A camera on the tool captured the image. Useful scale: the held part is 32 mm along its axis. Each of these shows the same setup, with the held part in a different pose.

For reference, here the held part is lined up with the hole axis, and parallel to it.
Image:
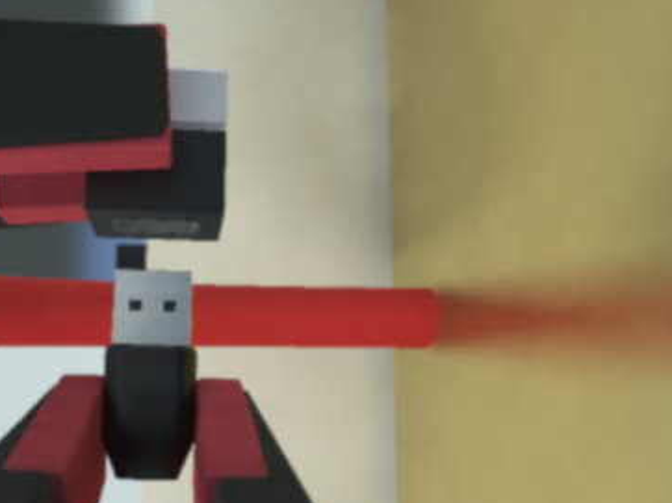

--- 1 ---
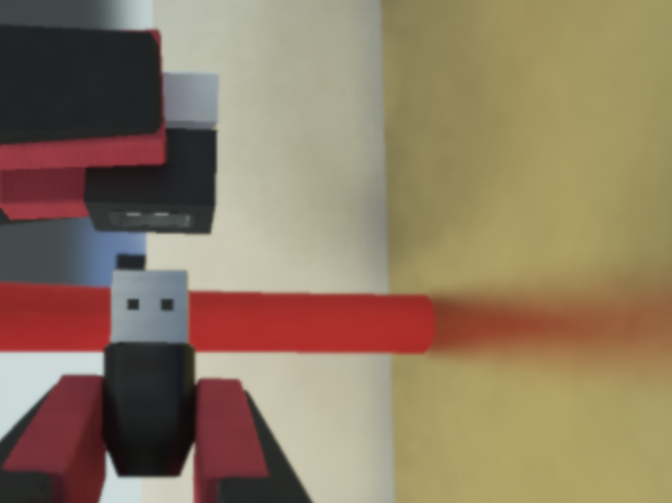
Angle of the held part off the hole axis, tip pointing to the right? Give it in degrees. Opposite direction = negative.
-2
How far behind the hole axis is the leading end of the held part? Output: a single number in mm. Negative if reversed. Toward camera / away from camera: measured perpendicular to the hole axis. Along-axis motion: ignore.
-4
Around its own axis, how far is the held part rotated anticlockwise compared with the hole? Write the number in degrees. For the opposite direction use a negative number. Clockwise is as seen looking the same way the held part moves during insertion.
-3
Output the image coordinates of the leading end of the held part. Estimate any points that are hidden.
(150, 273)
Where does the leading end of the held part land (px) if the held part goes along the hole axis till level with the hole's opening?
(152, 211)
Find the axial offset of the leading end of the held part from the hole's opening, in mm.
11 mm

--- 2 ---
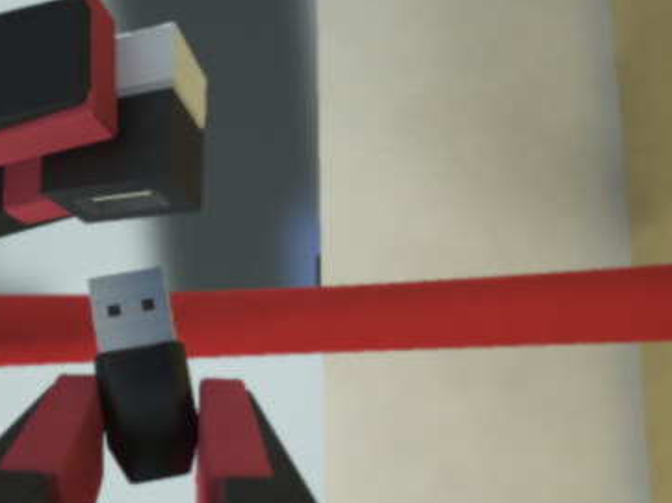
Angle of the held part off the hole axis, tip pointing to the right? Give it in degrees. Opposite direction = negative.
-12
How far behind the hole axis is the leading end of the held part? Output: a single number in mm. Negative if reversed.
4
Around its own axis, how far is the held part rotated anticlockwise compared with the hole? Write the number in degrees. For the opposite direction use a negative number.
-22
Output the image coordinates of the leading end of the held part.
(126, 275)
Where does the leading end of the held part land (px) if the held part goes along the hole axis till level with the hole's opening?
(129, 212)
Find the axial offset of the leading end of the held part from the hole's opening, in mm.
10 mm

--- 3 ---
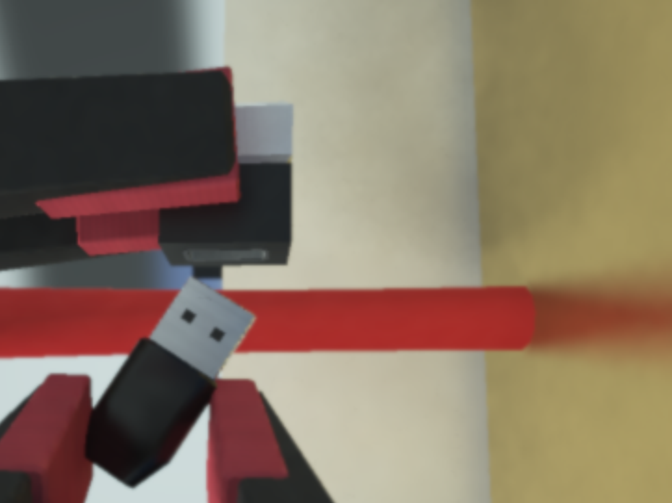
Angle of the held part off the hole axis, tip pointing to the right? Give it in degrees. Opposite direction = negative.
32
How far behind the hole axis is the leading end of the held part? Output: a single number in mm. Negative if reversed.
-5
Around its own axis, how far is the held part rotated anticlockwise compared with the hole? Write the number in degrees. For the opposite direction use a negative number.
-3
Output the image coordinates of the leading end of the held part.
(222, 298)
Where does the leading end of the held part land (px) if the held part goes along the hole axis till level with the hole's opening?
(224, 245)
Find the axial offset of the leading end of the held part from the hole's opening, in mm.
9 mm
